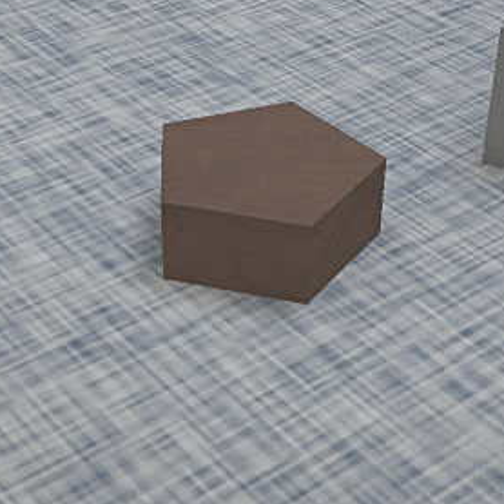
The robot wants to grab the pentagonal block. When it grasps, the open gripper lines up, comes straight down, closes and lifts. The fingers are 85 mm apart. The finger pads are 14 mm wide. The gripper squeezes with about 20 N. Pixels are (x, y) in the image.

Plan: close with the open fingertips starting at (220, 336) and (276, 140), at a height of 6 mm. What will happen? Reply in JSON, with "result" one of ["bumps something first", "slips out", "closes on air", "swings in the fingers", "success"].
{"result": "success"}
